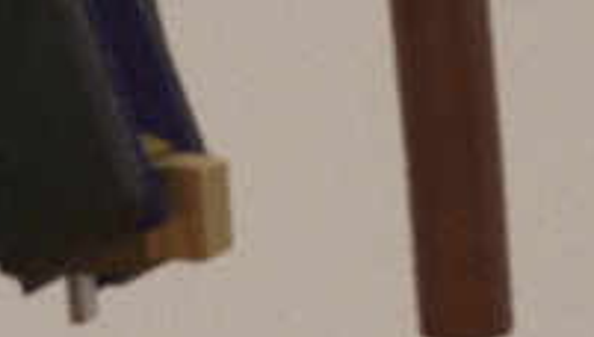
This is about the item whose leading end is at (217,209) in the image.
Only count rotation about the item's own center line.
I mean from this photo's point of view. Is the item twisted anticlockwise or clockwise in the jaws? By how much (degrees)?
Anticlockwise, 17°
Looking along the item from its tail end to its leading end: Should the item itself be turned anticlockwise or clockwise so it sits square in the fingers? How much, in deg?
Anticlockwise, 17°
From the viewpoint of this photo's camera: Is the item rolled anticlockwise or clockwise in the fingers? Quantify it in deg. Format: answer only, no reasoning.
Anticlockwise, 17°
